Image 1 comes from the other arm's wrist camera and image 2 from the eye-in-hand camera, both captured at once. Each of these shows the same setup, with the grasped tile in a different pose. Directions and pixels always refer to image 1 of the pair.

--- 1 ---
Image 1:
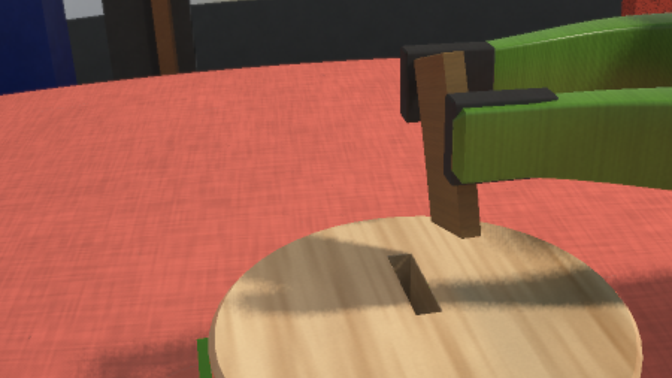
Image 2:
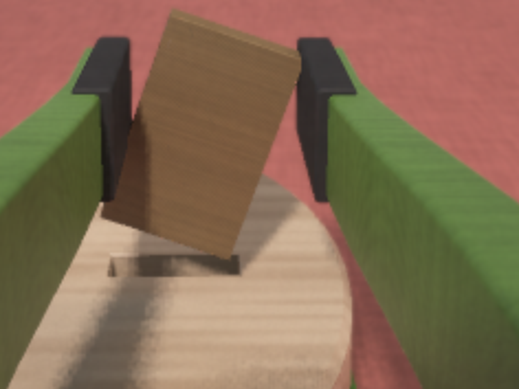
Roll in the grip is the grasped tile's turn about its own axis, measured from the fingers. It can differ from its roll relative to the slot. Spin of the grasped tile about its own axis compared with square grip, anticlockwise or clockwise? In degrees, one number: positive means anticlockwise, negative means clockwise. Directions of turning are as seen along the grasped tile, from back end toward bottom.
0

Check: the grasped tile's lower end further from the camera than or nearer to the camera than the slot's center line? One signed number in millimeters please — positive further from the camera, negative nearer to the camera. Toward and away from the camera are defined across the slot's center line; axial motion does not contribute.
2.0

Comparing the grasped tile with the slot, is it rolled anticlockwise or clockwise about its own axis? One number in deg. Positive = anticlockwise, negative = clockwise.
-1

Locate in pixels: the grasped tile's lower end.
(454, 228)

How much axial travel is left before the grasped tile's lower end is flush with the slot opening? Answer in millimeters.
15.1 mm

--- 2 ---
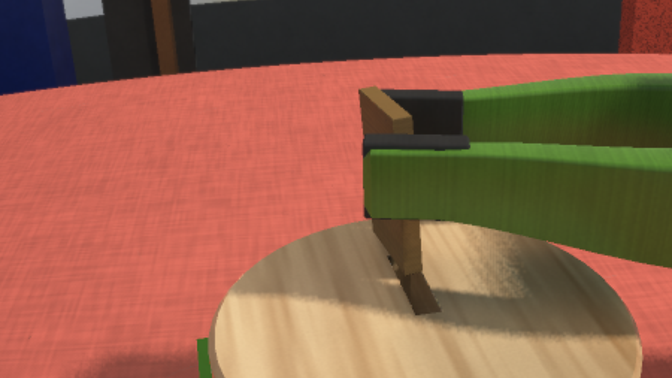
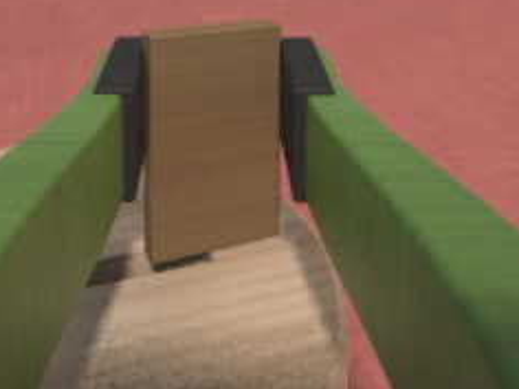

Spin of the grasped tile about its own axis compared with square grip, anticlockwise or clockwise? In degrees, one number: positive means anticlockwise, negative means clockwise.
22

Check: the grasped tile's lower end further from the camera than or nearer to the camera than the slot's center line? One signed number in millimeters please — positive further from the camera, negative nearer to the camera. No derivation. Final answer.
14.5

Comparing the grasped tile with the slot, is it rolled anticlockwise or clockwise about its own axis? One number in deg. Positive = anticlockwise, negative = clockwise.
5

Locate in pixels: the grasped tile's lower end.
(396, 250)

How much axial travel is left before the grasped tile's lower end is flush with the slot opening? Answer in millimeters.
0.8 mm
